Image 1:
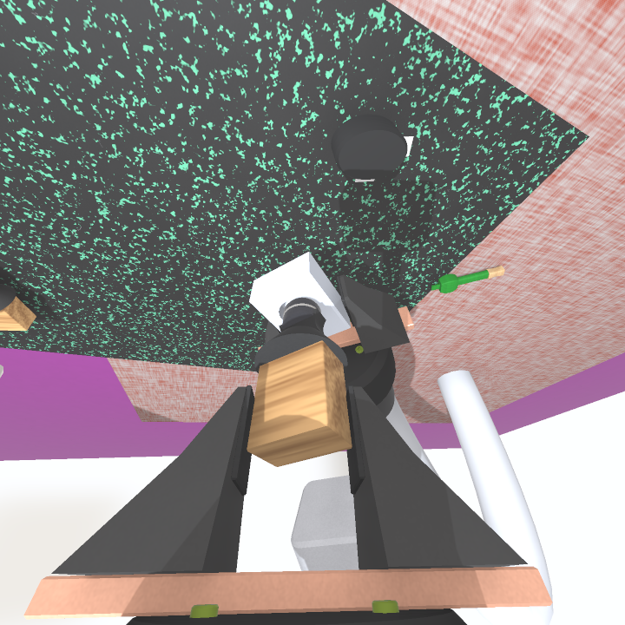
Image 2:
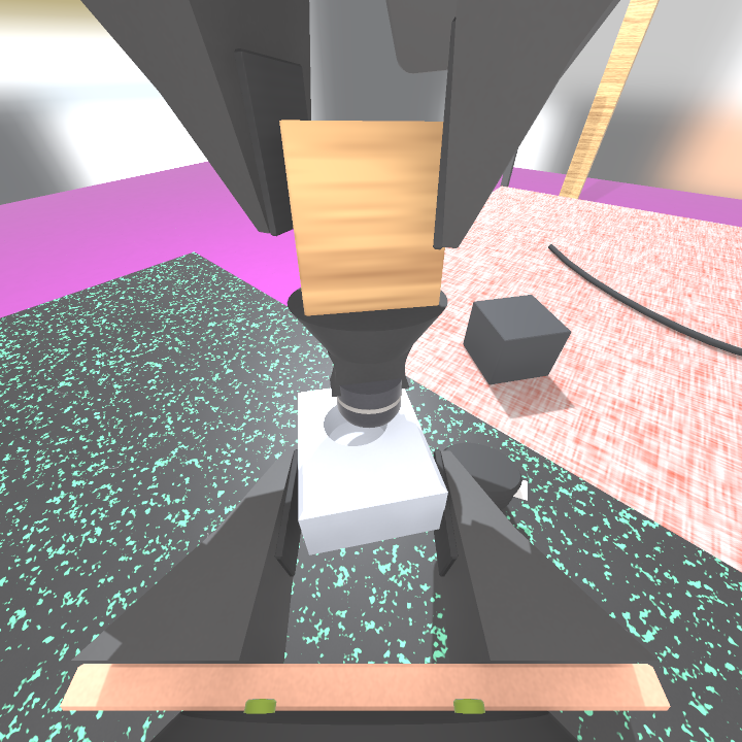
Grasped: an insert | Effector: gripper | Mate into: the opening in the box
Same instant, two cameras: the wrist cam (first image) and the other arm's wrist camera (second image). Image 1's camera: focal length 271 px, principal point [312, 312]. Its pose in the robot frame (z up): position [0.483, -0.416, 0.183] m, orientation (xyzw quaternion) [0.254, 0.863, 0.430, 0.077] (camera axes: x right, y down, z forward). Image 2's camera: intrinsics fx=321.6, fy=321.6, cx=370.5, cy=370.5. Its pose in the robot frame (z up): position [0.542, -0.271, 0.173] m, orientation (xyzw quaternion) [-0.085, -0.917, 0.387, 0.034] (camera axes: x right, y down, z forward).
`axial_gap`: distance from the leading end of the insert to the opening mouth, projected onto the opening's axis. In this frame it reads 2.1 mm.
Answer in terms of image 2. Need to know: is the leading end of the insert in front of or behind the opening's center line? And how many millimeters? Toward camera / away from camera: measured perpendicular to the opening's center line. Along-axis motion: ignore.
2.3 mm behind
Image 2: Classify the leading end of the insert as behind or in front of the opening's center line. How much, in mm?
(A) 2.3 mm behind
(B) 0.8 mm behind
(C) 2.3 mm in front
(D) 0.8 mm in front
A
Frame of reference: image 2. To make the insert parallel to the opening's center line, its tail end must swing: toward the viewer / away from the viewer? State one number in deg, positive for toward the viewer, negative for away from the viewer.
+4
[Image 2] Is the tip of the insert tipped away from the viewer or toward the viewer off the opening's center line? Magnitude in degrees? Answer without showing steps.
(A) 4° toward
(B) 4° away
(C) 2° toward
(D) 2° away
A
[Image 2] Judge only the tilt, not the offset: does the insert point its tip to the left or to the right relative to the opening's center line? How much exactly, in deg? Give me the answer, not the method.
1° left
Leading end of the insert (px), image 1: [302, 310]
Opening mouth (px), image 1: [297, 312]
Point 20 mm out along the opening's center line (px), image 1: [296, 344]
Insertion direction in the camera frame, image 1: [-0.02, -0.71, 0.71]
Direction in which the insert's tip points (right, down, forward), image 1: [-0.01, -0.66, 0.75]
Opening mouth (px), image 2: [355, 421]
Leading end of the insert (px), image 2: [369, 408]
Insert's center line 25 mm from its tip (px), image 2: [368, 328]
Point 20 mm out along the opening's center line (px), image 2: [350, 362]
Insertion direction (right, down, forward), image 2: [0.03, 0.80, 0.60]
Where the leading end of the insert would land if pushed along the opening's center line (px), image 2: [369, 414]
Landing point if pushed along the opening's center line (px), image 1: [302, 307]
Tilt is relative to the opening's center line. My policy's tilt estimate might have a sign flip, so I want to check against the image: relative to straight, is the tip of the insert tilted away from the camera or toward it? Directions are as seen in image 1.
The tip is tilted away from the camera.
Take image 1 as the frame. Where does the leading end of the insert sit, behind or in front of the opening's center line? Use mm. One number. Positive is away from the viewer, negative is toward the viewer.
-3.9
